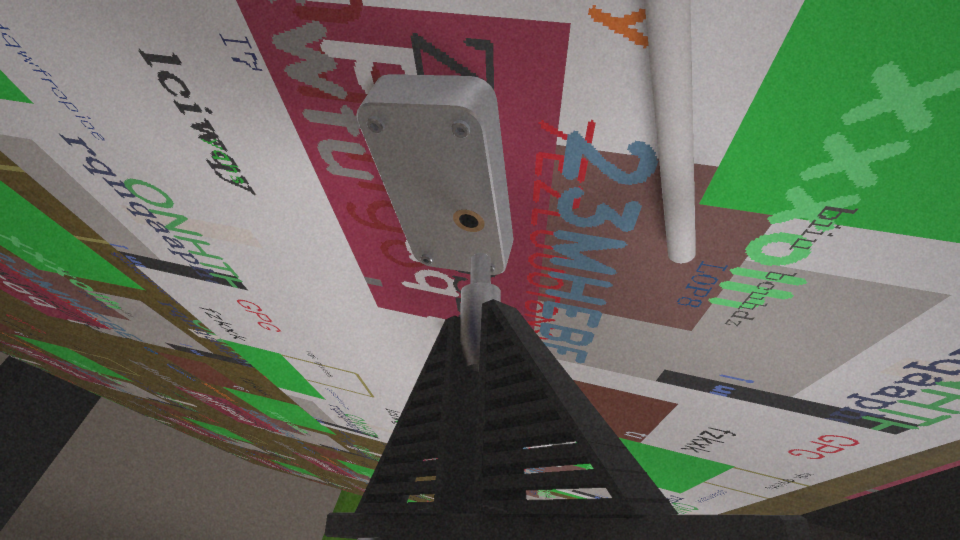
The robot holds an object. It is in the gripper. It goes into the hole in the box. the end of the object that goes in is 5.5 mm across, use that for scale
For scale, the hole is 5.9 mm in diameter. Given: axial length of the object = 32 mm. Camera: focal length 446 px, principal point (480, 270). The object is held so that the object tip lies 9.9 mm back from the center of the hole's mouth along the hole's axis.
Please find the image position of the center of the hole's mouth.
(468, 221)
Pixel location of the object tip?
(480, 256)
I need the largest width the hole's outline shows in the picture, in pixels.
20 px
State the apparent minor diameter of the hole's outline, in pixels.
13 px
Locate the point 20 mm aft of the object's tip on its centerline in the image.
(480, 322)
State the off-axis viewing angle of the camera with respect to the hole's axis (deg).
52 deg
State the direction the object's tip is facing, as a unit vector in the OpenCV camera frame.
[0.00, -0.88, 0.47]
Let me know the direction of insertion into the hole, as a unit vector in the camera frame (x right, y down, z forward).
[0.26, -0.80, 0.54]
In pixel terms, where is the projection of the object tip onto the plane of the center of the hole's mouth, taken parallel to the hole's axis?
(489, 229)
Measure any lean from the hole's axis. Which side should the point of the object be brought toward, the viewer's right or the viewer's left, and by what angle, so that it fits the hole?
The viewer's right, 16°
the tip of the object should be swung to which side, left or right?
right
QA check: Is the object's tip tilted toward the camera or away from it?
The tip is tilted 3° toward the camera.
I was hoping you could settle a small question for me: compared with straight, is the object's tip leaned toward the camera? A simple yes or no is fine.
Yes
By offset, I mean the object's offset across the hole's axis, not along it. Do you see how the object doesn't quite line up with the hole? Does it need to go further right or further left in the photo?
It needs to go further left.
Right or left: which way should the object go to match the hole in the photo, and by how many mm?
Left, 6.5 mm
